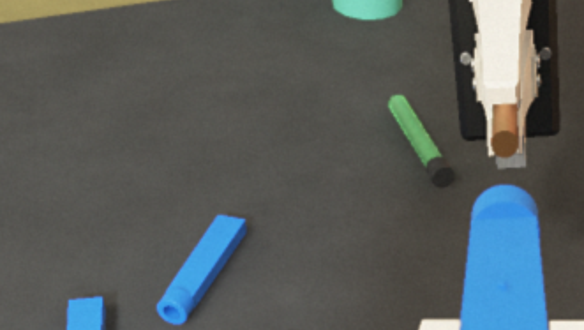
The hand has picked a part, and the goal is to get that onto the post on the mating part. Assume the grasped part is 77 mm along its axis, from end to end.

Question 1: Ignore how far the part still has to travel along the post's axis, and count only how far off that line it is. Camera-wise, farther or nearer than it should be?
Nearer
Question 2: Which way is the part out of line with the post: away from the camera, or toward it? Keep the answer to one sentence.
It is out of line toward the camera.
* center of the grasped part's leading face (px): (505, 216)
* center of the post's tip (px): (504, 144)
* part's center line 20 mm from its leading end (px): (505, 254)
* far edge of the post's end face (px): (504, 158)
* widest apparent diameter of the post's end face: 28 px
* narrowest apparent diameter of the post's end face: 27 px
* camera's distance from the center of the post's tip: 27.7 cm
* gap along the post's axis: 67.3 mm
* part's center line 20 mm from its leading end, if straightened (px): (505, 254)
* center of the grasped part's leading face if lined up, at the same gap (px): (504, 242)
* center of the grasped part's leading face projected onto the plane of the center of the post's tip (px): (505, 122)
